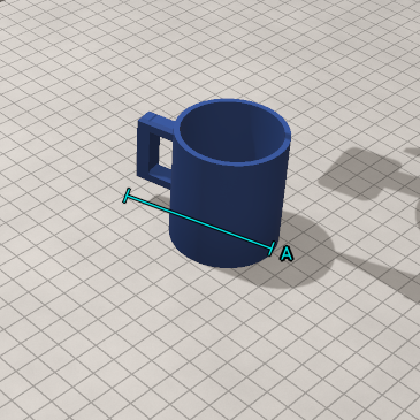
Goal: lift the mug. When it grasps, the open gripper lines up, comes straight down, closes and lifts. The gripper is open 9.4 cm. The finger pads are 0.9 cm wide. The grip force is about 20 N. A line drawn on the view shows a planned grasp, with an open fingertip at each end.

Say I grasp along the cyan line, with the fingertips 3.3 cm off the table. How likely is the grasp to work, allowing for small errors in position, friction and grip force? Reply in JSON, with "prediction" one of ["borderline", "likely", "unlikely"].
{"prediction": "unlikely"}
